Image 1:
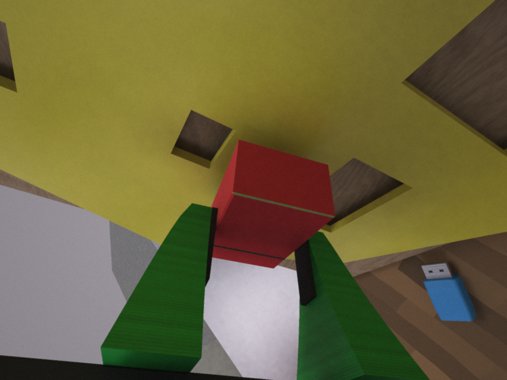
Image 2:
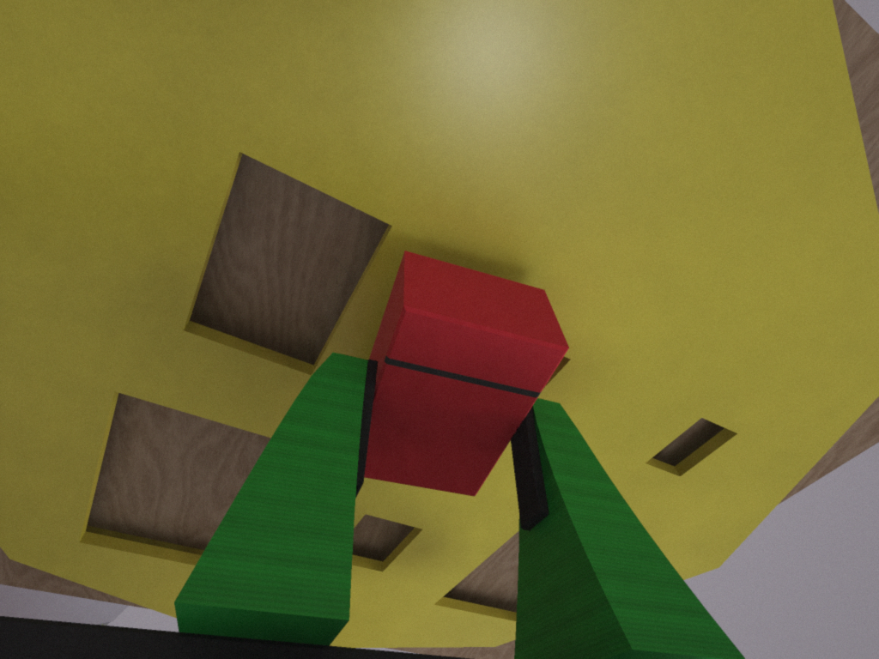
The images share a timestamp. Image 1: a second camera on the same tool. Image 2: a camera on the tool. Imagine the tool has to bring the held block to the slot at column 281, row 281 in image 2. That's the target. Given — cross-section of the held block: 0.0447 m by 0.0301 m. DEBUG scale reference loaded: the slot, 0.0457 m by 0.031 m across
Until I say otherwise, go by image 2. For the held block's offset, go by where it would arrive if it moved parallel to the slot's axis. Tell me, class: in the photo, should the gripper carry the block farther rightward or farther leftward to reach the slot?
It should carry it farther leftward.
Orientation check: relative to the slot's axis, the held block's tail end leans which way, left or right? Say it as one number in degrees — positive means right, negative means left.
-0.8
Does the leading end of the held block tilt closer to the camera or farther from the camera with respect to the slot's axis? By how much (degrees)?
0.3° farther
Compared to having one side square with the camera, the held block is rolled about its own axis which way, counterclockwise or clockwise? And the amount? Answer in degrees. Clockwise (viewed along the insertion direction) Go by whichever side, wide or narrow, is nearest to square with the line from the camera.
22.6° clockwise
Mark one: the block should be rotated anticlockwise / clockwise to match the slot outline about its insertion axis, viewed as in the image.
clockwise
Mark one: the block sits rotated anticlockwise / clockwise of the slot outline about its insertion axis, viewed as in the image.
anticlockwise
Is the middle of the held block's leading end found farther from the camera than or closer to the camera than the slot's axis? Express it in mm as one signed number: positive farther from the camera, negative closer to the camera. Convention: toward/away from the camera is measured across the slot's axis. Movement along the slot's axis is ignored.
9
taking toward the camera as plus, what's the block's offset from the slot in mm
-9 mm
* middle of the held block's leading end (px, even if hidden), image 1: [260, 190]
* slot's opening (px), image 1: [340, 202]
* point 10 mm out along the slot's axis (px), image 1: [343, 222]
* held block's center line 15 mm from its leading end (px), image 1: [258, 225]
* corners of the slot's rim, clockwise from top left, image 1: [280, 213], [353, 157], [412, 187], [330, 232]
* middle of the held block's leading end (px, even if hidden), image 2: [440, 352]
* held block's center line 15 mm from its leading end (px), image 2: [444, 399]
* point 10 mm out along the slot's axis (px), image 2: [271, 307]
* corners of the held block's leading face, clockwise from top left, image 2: [406, 252], [540, 289], [465, 427], [355, 405]
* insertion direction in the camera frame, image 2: [-0.05, -0.60, 0.80]
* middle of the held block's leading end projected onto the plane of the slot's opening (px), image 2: [438, 332]
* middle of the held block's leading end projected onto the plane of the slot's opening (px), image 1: [261, 175]
